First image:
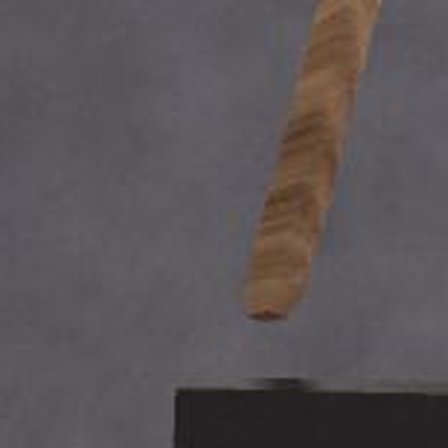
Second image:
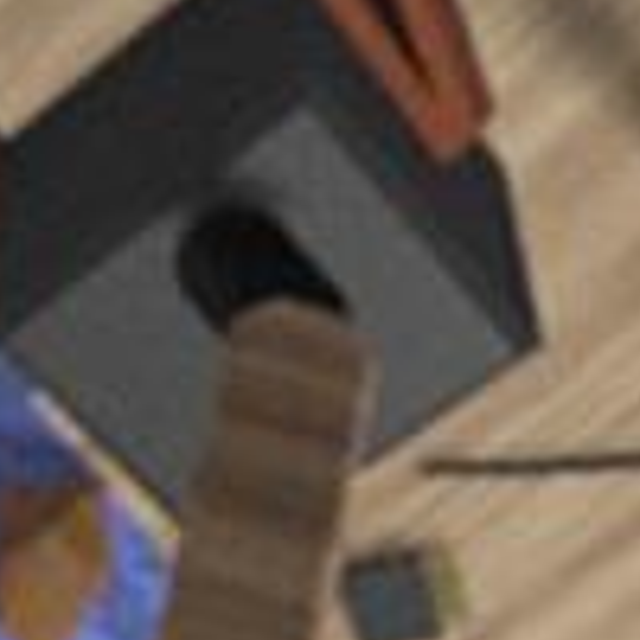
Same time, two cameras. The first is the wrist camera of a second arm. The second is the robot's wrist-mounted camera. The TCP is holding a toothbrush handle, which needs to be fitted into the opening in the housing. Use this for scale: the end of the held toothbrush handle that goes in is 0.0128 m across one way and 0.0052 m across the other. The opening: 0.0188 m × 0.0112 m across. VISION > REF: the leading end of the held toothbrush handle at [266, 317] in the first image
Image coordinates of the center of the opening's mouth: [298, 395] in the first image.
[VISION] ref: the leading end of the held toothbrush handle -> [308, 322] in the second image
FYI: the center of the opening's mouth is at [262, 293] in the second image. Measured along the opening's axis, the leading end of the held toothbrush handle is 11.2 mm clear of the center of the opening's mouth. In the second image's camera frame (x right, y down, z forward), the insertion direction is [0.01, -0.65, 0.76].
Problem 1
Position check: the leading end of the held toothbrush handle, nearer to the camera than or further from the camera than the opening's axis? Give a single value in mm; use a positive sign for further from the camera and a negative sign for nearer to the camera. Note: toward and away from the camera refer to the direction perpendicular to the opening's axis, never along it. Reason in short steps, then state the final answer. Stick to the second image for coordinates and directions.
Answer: The second image: leading end at [308, 322], opening at [262, 293]
The first image: leading end at [266, 317], opening at [298, 395]
Let g be the gap along the axis, d the offset away from the second image's camera, and s the offset to the right in the second image
s ≈ 3.8 mm
In the second image it looks 2.7 mm out along the axis: 0.48 g + 0.88 d - 0.01 s = 2.7
In the first image it looks 11.0 mm out along the axis: 0.98 g - 0.16 d - 0.11 s = 11.0
Solving: g = 11.2 mm, d = -3.0 mm
Answer: -3.0
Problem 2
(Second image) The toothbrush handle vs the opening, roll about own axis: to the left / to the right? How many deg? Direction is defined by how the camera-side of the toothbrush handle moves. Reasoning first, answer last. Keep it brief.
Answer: Across its leading end, its midline runs from [266, 308] to [350, 336]
Matched to the opening, that would run from [281, 292] to [335, 352]
So it's rolled about 33° to the left
Answer: 33° left
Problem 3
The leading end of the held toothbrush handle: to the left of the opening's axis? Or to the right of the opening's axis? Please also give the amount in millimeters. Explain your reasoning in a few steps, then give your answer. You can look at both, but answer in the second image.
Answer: Leading end at [308, 322], opening at [262, 293]
Gap along the axis ≈ 11.2 mm
Pushed straight in, it lands at [303, 260]
Its miss has a component of 43.2 px to the right
Scale that way ≈ 11.32 px/mm
Offset = 43.2 / 11.32 = 3.8 mm
Answer: 3.8 mm right
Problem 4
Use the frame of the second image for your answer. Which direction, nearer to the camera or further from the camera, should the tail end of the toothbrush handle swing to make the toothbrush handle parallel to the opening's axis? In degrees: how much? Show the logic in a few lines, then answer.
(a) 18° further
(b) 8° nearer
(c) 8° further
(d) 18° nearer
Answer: If it were straight, the toothbrush handle would be seen about 29° from end-on
It's seen about 37° from end-on
Its tail end leans 37 - 29 = 8° further from the camera, so its leading end points nearer to the camera
Answer: b
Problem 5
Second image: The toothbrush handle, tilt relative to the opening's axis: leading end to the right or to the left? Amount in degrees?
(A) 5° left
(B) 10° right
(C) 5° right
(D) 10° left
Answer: B
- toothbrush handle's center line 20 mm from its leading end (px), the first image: [301, 185]
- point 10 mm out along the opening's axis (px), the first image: [300, 326]
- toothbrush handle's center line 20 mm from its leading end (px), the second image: [275, 473]
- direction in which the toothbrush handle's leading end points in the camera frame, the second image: [0.18, -0.74, 0.64]
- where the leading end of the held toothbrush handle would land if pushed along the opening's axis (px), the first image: [264, 394]
